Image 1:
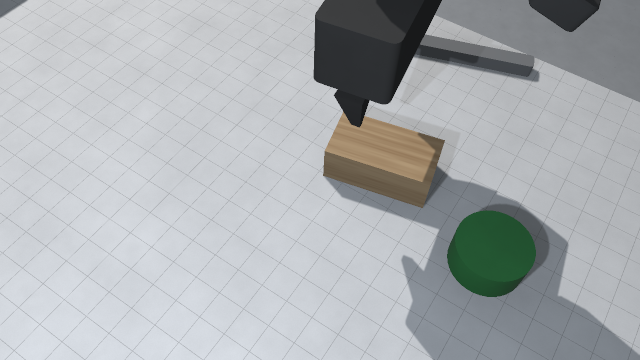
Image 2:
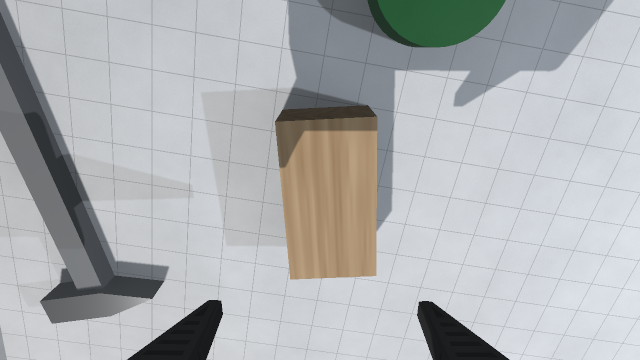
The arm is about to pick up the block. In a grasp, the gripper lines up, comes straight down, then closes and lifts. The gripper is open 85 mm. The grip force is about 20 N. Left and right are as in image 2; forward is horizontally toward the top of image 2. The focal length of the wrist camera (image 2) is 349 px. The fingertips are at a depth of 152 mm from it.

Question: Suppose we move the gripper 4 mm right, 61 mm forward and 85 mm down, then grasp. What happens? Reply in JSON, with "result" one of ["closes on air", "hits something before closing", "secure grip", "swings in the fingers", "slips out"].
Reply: {"result": "secure grip"}

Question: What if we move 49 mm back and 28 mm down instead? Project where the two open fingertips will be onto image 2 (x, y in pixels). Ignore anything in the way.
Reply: [244, 343] and [396, 344]
